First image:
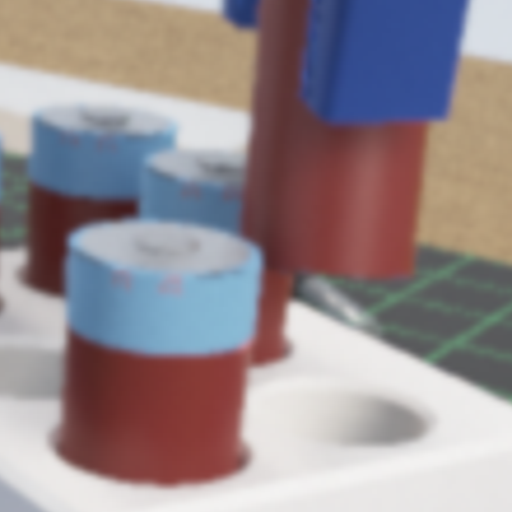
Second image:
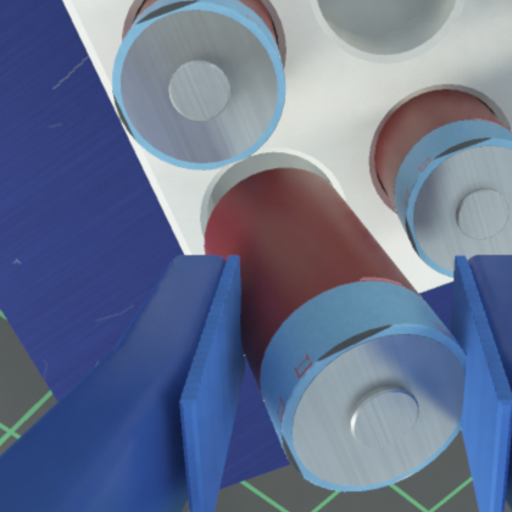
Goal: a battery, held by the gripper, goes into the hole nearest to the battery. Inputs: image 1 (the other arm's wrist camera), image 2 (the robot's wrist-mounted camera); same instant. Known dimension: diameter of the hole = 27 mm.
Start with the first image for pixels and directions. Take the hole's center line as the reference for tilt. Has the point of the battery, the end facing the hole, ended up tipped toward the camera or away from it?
Toward the camera

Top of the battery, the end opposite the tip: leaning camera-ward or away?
Away

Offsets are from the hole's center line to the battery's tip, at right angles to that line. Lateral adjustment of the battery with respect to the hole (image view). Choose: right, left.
Right

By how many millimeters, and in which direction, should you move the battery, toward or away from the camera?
2.6 mm away from the camera
